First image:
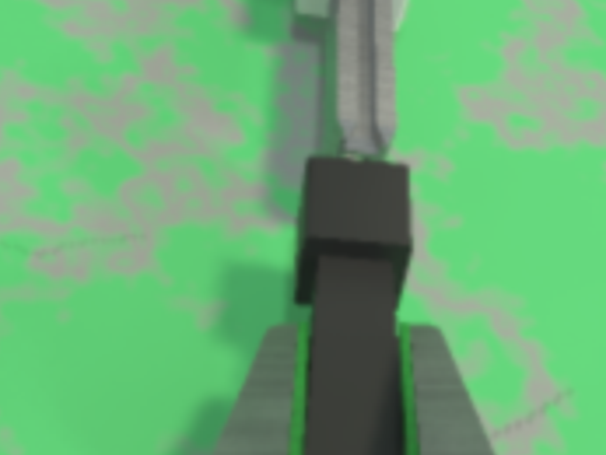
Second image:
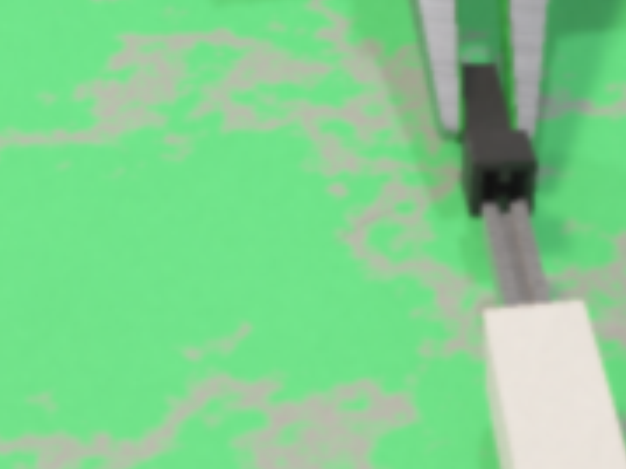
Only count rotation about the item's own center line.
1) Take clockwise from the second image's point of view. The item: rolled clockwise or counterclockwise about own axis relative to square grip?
Counterclockwise
